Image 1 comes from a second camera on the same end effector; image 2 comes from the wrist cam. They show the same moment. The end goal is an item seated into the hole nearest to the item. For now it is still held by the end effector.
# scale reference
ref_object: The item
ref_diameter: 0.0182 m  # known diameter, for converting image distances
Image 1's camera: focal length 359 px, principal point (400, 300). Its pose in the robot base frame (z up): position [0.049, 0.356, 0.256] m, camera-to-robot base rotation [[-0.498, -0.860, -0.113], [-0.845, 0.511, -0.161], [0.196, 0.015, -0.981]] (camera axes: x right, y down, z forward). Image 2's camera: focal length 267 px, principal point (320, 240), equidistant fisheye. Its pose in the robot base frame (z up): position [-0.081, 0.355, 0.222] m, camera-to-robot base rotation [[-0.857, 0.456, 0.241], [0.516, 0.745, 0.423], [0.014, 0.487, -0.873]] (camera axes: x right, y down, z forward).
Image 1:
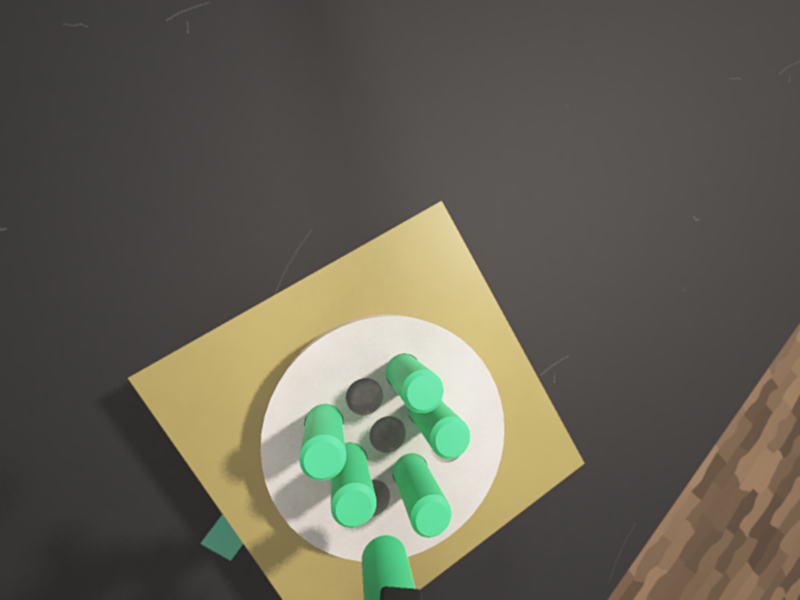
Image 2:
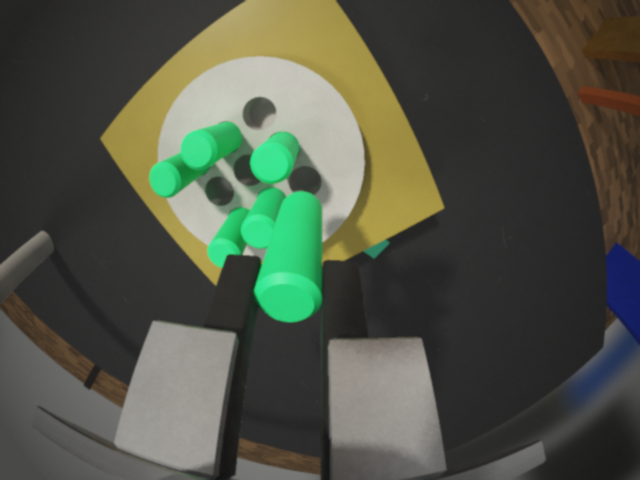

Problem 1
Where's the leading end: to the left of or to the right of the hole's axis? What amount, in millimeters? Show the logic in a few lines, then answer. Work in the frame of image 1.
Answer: Leading end at (383, 554), hole at (371, 498)
Gap along the axis ≈ 40.9 mm
Pushed straight in, it lands at (371, 498)
Its miss has a component of 0.3 px to the left
Scale that way ≈ 1.98 px/mm
Offset = 0.3 / 1.98 = 0.2 mm
=> left, 0.2 mm

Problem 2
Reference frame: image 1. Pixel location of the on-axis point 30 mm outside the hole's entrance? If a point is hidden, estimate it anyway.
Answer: (380, 536)

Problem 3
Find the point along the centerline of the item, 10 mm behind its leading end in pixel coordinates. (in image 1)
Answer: (386, 572)

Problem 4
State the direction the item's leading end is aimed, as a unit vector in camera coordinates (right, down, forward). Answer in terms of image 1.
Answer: [-0.15, 0.01, 0.99]

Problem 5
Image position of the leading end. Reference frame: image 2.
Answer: (301, 209)

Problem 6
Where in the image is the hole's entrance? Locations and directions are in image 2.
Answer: (305, 182)

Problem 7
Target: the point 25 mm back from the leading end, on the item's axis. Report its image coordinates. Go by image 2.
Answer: (296, 238)

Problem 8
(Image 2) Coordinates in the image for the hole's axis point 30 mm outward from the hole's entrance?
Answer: (302, 200)

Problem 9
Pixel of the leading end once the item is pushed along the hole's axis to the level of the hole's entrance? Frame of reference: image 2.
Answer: (305, 182)
